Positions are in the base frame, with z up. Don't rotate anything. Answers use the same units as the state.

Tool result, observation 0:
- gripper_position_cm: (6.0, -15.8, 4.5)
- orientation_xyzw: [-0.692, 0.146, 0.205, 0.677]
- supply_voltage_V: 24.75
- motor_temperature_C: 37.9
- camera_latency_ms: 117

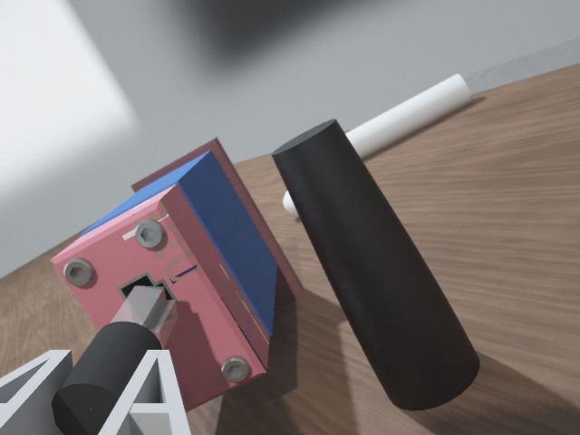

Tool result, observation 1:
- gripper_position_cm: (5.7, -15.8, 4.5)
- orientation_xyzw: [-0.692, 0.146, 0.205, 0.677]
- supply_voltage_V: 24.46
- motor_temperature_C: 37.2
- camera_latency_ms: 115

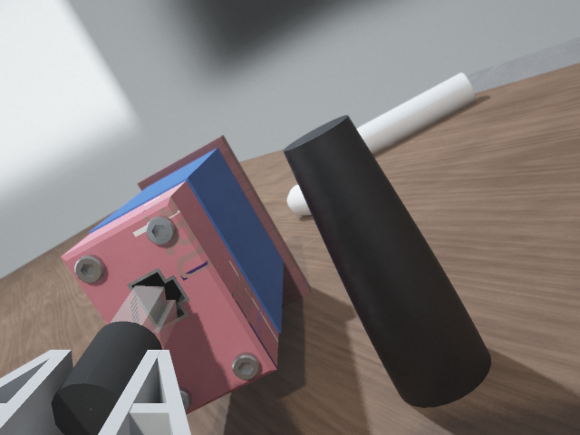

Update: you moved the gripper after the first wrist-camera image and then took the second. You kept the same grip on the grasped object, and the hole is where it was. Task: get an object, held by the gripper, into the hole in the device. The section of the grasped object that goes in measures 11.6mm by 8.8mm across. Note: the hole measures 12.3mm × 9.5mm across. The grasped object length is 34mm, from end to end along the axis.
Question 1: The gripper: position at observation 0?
(6.0, -15.8, 4.5)
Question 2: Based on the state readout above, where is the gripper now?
(5.7, -15.8, 4.5)
